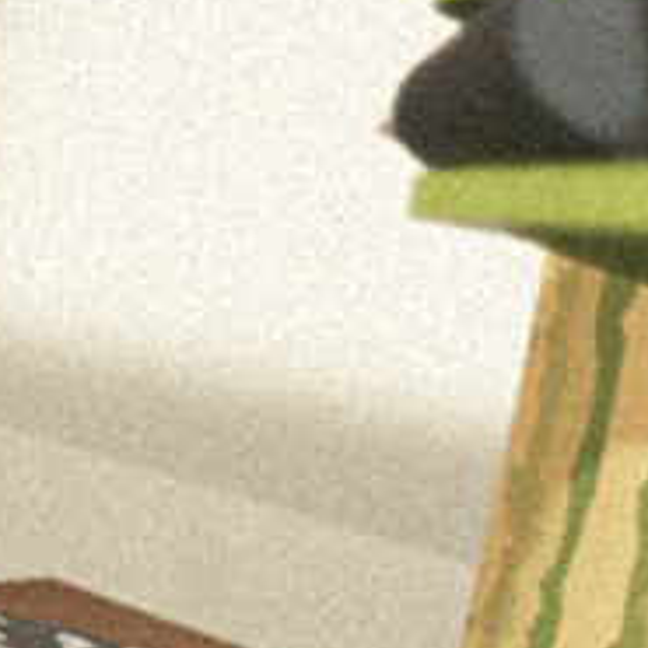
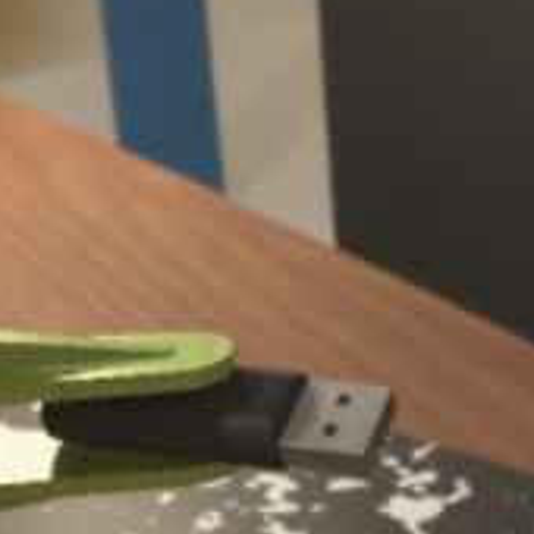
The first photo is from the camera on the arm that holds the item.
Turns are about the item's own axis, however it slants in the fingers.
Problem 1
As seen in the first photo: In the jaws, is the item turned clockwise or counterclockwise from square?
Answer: clockwise
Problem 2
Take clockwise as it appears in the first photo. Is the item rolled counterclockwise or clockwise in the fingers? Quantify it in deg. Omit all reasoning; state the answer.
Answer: 23° clockwise
